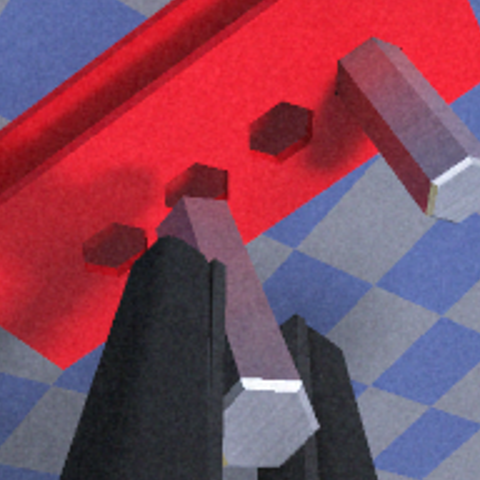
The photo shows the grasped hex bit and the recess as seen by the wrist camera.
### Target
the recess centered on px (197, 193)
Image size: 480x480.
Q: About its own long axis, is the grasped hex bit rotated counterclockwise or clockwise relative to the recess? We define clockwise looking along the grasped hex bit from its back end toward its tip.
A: Counterclockwise
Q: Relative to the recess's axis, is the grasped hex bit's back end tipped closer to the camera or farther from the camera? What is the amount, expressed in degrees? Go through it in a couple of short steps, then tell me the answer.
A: If it were straight, the grasped hex bit would be seen about 44° from end-on
It's seen about 26° from end-on
Its back end leans 44 - 26 = 18° closer to the camera, so its tip points farther from the camera
Answer: 18 degrees closer
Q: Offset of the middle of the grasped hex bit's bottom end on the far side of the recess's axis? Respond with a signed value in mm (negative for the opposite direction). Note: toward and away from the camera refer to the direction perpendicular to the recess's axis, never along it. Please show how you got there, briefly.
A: Tip at (197, 231), recess at (197, 193)
Gap along the axis ≈ 17.9 mm
Pushed straight in, it lands at (154, 139)
Its miss has a component of 66.9 px closer to the camera
Scale that way ≈ 6.04 px/mm
Offset = 66.9 / 6.04 = 11.1 mm
Answer: -11.1
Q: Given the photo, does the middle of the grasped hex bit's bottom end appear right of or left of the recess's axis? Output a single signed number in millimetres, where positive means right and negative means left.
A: -1.9
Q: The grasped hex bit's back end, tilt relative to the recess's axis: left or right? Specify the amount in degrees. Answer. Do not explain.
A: 3 degrees left
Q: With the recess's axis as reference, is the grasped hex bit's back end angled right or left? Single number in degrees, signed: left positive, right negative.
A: +3
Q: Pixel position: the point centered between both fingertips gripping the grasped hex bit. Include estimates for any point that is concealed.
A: (241, 305)
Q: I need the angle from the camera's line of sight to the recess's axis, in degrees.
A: 42
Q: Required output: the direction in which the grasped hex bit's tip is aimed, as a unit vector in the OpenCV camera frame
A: [-0.17, -0.48, 0.86]
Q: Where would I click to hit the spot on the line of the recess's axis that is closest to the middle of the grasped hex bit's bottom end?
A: (241, 283)
